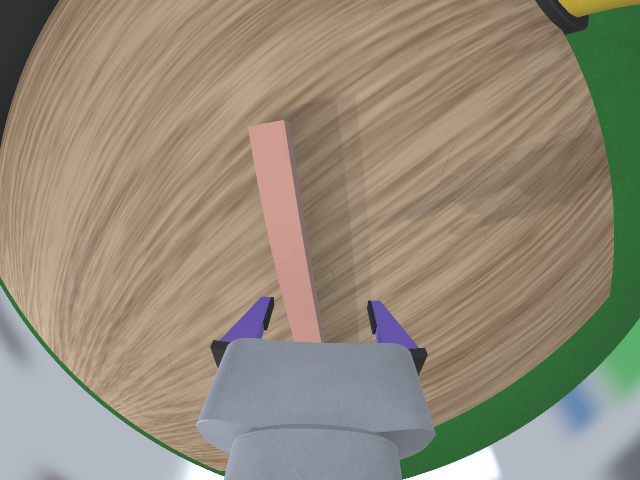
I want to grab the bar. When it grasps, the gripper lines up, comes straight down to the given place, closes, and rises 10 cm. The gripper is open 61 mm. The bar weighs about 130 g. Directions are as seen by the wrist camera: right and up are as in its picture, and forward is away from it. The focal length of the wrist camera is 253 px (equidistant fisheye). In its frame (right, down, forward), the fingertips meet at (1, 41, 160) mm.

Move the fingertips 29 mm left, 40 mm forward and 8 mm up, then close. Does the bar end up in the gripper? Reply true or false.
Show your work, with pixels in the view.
Open fingertips: (248, 279) and (322, 282)
Their height above the table: 14 mm
Way in: clear.
The fingers overlap it by 11 mm from their tips.
Width at the pads: 24 mm
Once gripped, the pads press on it about 10° from head-on.
Weight: about 130 g
Center of mass: (298, 284), 3 mm horizontally from the middle of where it's gripped
The pads can hold that.
Answer: true

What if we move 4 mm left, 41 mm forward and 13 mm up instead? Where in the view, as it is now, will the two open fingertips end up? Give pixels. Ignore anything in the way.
(277, 273) and (353, 275)

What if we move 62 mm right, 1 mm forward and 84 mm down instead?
(362, 403) and (436, 396)

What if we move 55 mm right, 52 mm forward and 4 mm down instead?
(349, 291) and (416, 291)

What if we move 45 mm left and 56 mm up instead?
(209, 216) and (297, 218)

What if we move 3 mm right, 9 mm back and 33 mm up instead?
(276, 251) and (376, 254)

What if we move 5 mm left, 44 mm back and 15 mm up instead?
(248, 291) and (375, 296)

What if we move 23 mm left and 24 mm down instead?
(243, 332) and (332, 338)
